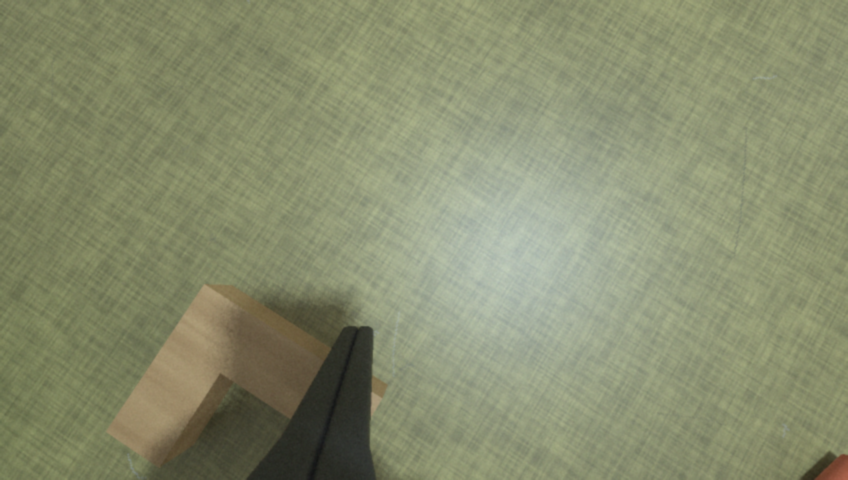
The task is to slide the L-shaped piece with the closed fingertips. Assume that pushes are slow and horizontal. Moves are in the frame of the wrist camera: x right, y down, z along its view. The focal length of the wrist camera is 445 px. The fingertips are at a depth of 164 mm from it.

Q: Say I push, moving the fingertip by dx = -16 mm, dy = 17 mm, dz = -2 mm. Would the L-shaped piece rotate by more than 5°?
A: Yes.

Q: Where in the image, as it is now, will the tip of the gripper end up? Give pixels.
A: (312, 380)
